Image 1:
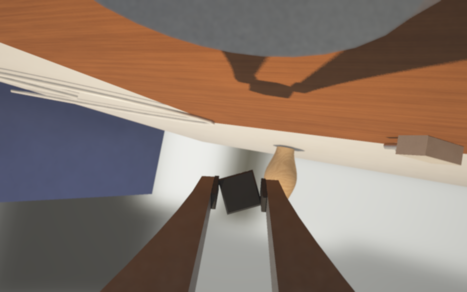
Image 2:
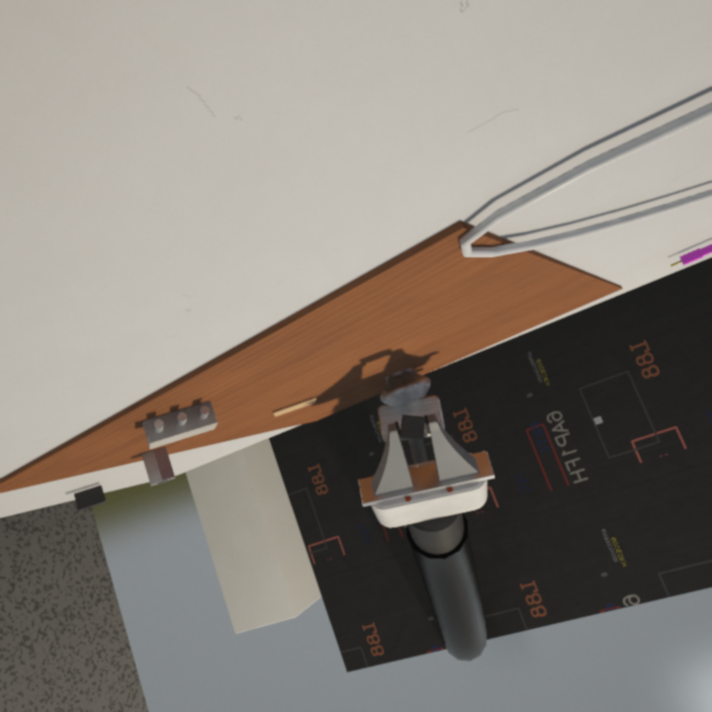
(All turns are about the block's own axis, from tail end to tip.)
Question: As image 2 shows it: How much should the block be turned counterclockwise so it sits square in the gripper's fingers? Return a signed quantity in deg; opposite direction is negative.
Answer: +19
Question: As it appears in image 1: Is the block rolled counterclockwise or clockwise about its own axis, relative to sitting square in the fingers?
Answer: Counterclockwise
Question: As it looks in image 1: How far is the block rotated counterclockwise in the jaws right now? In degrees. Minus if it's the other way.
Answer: +19
